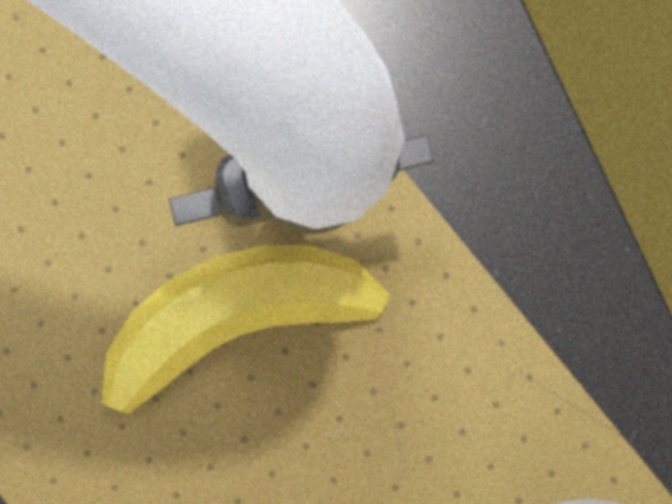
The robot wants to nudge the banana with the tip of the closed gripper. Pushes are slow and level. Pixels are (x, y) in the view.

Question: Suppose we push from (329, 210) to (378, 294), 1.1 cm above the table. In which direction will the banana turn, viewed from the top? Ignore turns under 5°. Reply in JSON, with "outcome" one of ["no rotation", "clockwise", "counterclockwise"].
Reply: {"outcome": "clockwise"}
